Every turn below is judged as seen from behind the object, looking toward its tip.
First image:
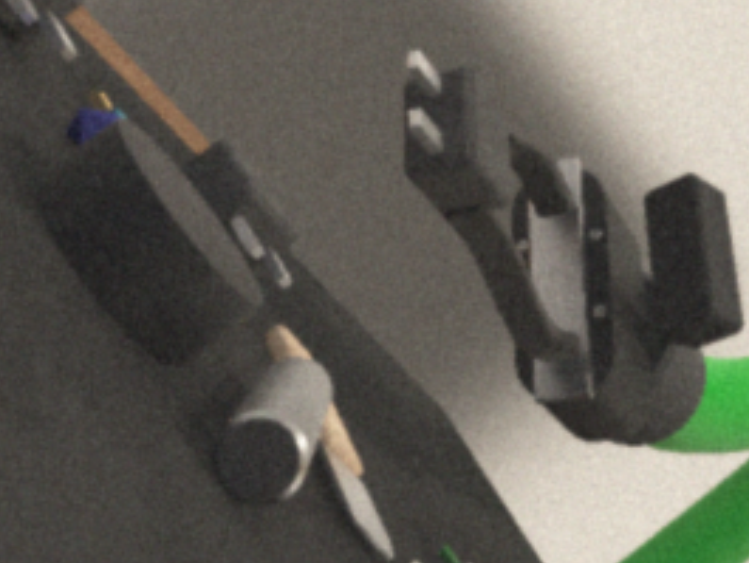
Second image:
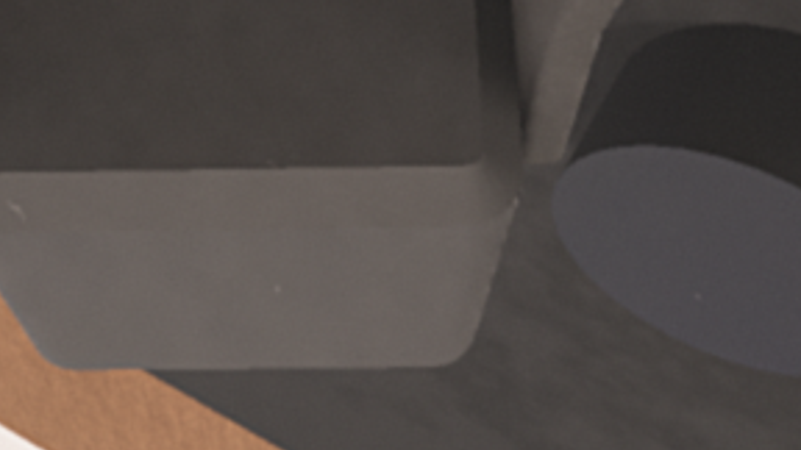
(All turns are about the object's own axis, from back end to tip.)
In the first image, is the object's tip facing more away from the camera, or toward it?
toward

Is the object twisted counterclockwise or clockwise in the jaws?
clockwise

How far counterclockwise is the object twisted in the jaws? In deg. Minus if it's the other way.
-2
